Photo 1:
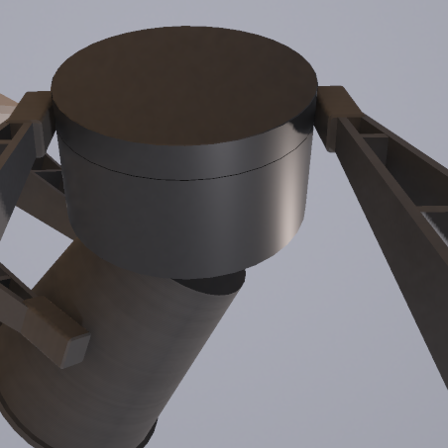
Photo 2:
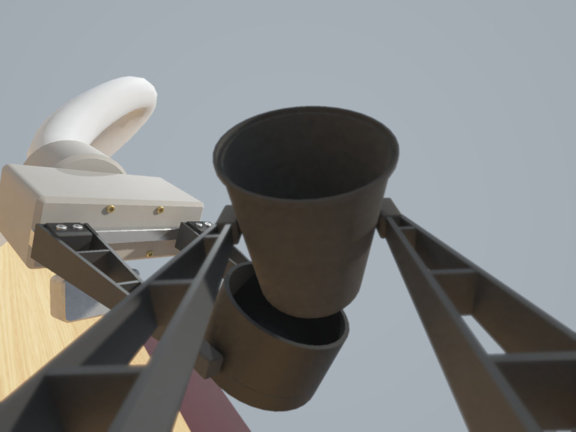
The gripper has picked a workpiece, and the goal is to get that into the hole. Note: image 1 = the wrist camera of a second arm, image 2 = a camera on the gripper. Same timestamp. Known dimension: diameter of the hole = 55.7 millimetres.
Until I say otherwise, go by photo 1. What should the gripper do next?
Tilt the workpiece's rear end 33 deg right and 6 deg away from the camera, pivoting on its leading end. Move the workpiece 4.9 mm toward the camera. Then push it straight in.
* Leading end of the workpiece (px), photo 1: [180, 234]
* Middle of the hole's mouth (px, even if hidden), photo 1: [185, 195]
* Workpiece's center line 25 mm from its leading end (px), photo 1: [134, 296]
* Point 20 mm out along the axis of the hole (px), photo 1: [186, 254]
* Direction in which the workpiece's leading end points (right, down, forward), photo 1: [0.53, -0.77, -0.36]
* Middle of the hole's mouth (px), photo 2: [288, 299]
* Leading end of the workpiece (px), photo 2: [310, 275]
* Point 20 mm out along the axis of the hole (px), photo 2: [307, 262]
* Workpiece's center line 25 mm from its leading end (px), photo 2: [308, 231]
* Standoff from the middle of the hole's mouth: 17.1 mm
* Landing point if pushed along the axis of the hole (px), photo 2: [294, 307]
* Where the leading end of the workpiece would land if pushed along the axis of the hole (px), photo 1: [179, 183]
